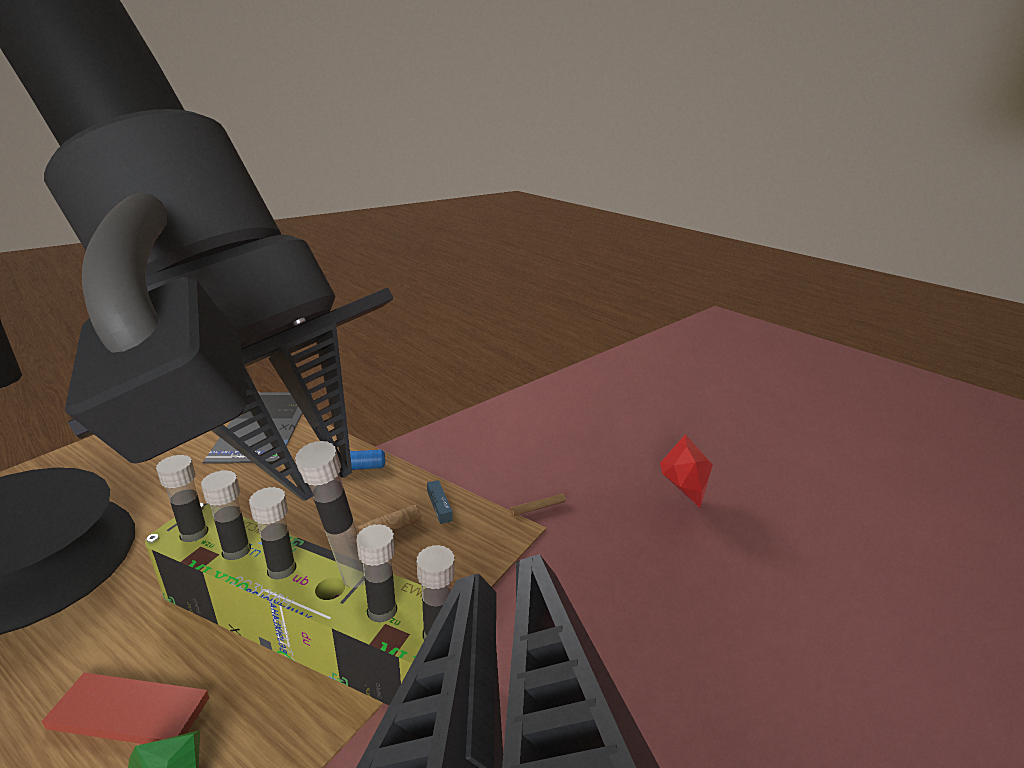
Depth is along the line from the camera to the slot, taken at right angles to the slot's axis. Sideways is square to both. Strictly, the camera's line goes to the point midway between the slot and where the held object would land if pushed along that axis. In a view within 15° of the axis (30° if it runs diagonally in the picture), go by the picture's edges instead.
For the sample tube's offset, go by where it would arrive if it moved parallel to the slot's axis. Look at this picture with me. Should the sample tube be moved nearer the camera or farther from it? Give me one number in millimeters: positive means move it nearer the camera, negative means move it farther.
-6 mm
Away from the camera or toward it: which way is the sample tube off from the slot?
toward
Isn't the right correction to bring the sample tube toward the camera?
No
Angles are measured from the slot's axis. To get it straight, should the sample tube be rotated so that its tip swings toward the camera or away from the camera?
Toward the camera
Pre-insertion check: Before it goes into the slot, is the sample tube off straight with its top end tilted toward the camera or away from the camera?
Its top end is tilted 8° toward the camera.
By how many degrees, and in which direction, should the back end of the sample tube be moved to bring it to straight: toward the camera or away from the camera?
8°, away from the camera
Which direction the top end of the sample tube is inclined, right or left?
It is inclined to the left.
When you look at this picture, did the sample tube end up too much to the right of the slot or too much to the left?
right
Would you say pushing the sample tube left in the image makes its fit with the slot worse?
No
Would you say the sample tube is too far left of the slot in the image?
No
